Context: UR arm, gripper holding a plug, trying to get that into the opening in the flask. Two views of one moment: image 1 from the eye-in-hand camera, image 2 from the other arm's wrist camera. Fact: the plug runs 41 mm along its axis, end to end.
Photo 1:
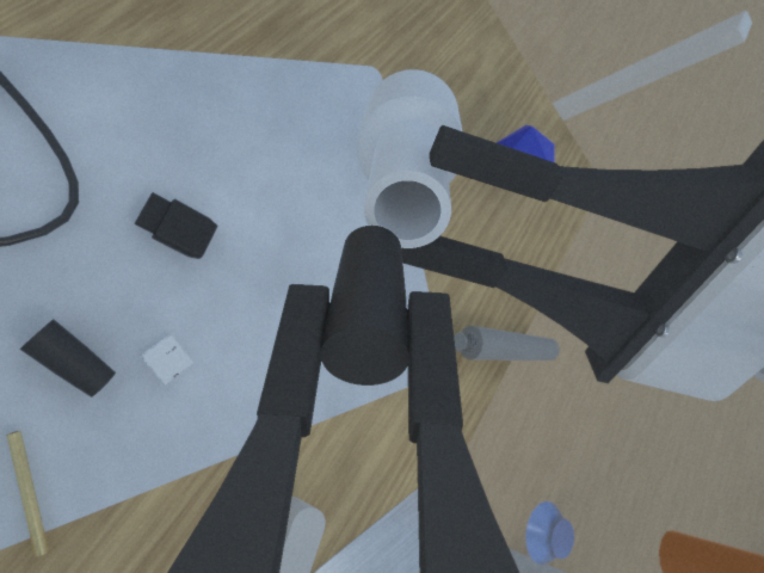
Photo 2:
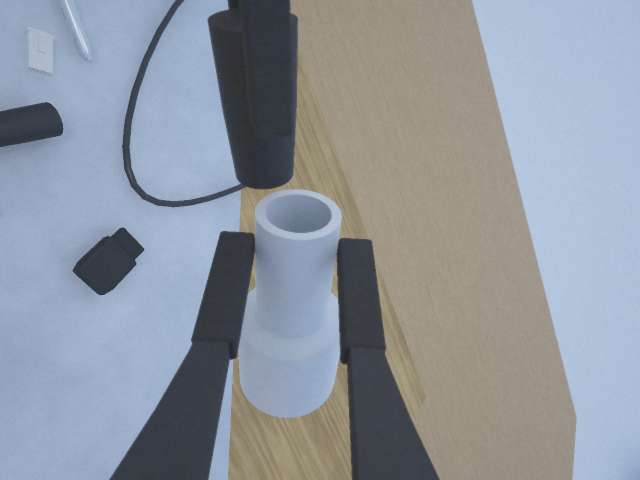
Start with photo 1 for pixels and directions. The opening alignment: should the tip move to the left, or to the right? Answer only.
Right
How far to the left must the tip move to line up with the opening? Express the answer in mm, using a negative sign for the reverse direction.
-9.0
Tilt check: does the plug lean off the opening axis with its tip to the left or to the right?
Left
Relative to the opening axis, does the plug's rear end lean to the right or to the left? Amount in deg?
Right, 2°
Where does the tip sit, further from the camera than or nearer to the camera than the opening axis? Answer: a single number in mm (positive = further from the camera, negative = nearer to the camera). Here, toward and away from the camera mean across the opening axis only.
+8.7
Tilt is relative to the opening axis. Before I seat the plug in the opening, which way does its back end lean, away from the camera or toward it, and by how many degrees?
Away from the camera, by 4 degrees.
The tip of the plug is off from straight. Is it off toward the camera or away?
toward
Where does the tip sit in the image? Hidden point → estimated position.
(372, 249)
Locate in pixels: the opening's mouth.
(407, 211)
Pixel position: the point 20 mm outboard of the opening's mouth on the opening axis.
(405, 248)
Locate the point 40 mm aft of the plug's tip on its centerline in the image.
(365, 355)
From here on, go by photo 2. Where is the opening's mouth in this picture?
(298, 212)
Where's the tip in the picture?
(264, 173)
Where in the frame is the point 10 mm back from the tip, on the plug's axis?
(262, 141)
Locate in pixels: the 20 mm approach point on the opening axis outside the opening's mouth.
(302, 150)
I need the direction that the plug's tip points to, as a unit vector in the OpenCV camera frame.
[-0.03, 0.74, 0.67]
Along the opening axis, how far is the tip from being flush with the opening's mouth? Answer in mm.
8.5 mm
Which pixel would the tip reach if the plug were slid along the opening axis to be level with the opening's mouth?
(264, 197)
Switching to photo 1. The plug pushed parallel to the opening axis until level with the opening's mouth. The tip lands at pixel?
(374, 233)
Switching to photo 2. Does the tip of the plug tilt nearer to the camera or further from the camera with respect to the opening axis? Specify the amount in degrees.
Further, 3°
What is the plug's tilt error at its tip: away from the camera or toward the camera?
The tip is off by 3° away from the camera.
